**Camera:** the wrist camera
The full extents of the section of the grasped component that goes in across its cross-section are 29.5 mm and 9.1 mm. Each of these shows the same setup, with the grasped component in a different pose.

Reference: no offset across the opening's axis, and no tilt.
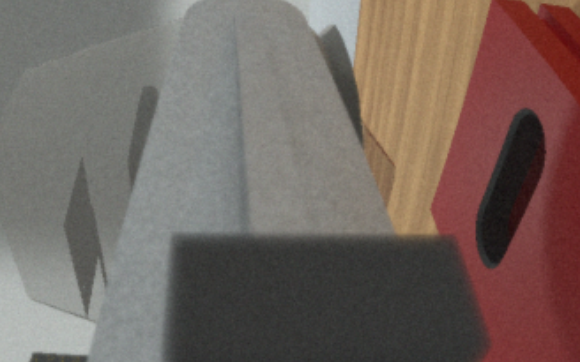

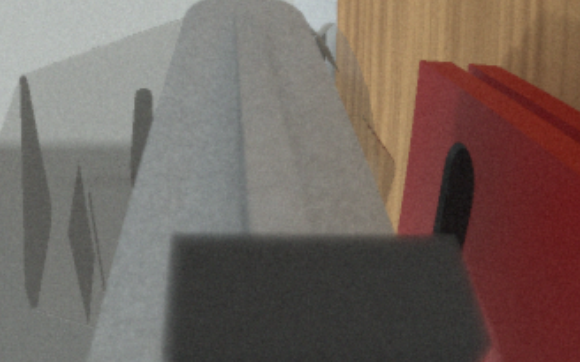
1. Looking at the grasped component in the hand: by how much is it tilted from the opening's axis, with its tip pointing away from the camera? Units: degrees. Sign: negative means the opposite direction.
4
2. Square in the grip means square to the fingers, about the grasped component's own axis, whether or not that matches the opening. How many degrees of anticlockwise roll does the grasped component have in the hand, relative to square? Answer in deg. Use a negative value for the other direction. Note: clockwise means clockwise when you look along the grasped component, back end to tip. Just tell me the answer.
0
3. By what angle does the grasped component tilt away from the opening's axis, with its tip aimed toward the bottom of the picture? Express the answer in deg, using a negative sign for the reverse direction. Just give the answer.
-2

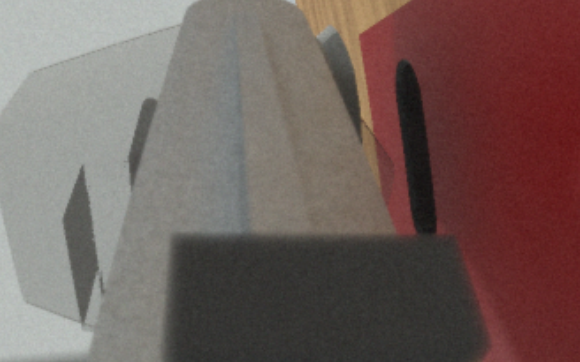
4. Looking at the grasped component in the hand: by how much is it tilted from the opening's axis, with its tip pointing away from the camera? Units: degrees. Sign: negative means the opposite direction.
1
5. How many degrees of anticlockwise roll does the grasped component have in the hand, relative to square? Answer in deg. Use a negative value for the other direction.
9
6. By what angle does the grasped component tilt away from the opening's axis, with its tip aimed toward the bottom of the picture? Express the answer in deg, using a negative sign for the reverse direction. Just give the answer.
10

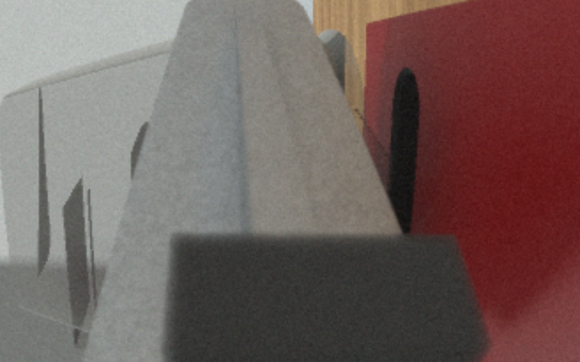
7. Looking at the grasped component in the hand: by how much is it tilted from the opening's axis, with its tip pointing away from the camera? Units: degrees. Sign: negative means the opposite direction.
2
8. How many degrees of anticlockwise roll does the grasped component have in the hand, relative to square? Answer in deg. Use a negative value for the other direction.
24
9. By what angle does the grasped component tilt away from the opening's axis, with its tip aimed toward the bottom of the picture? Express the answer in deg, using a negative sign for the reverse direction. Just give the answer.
0

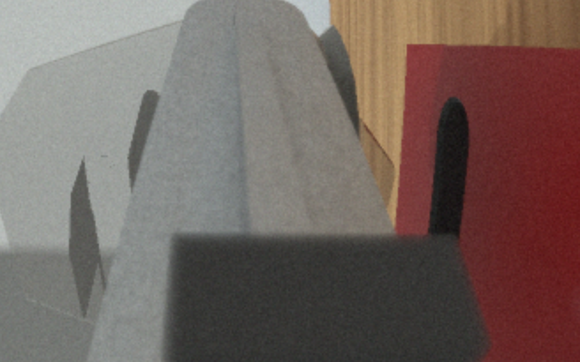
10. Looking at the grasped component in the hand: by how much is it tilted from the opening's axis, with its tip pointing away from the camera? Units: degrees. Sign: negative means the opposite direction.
-1
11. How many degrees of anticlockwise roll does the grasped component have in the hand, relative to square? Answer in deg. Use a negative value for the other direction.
4
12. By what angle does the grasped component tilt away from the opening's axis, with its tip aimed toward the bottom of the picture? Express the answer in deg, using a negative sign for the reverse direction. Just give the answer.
1
